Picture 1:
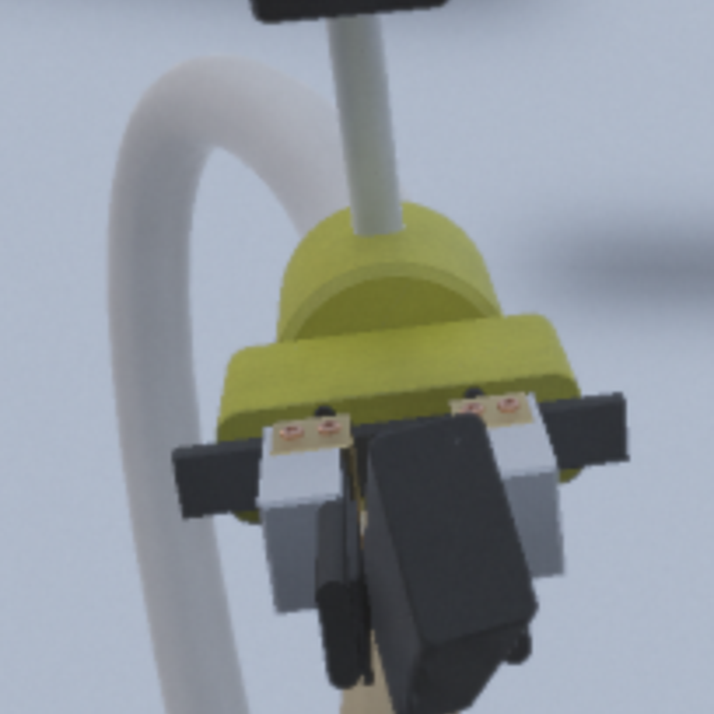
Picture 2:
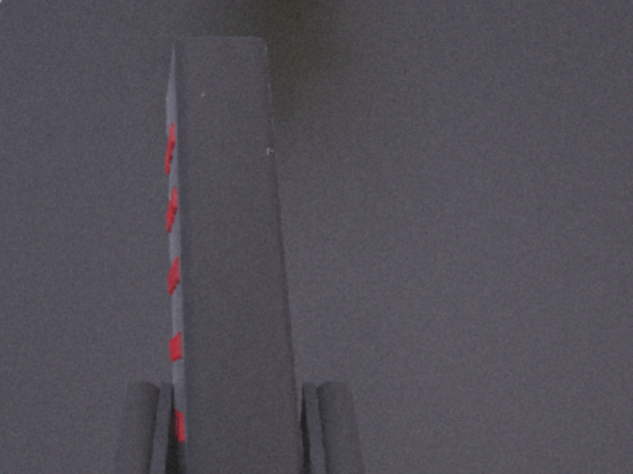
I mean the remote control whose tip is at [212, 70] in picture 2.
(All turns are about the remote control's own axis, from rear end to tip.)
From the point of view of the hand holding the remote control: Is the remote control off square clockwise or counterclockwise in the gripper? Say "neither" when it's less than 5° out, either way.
Clockwise
